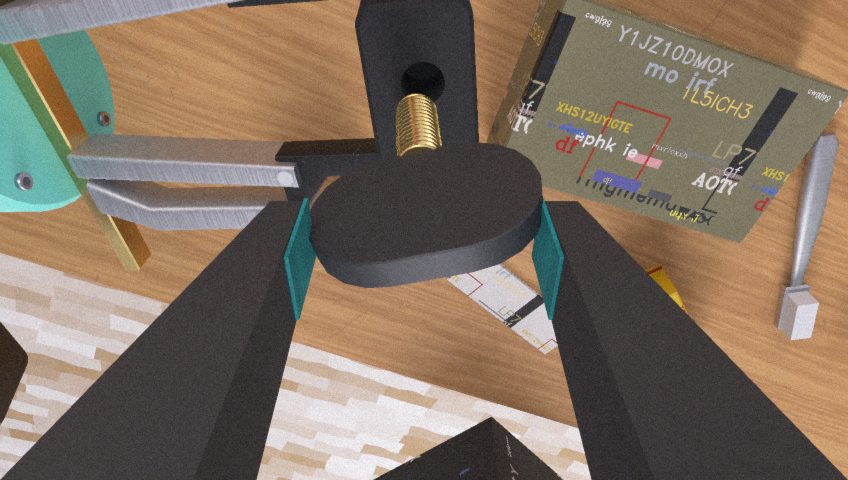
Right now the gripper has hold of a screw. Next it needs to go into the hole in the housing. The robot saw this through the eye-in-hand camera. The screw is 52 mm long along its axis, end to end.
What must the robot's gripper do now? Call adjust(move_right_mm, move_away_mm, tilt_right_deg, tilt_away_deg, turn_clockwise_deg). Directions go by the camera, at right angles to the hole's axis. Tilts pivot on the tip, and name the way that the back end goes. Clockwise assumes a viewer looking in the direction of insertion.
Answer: adjust(1.8, -5.7, -2, -4, 0)

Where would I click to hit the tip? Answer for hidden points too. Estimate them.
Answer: [416, 111]

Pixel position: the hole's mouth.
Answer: [422, 83]

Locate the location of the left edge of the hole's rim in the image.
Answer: [400, 84]

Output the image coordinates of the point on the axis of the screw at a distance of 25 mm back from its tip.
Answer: [421, 172]

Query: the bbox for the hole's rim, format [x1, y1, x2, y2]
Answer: [400, 61, 445, 104]

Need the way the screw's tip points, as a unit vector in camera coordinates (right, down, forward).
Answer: [-0.05, -0.67, 0.74]

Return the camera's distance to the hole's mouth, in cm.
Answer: 13.3 cm

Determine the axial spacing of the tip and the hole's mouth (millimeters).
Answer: 2.7 mm

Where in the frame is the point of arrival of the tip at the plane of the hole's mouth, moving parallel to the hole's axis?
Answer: [416, 106]

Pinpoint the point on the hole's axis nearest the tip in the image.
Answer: [423, 88]
